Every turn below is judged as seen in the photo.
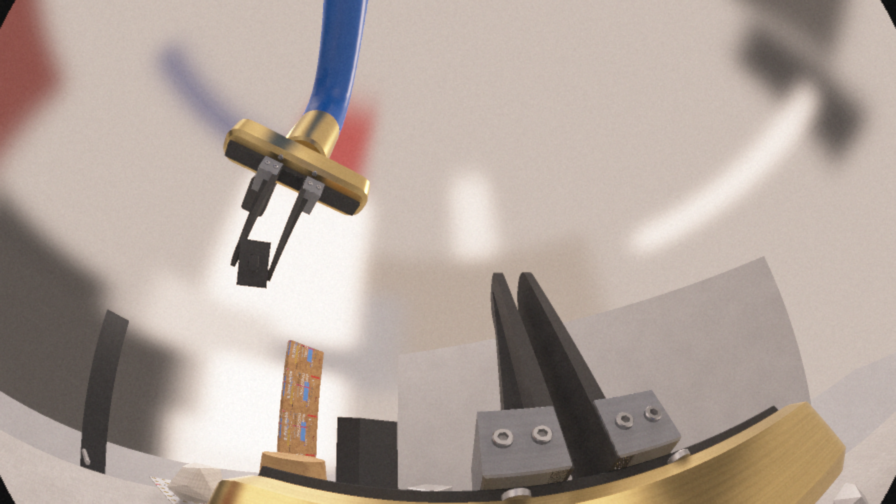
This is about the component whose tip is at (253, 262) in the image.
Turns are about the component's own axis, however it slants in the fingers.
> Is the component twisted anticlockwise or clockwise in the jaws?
anticlockwise
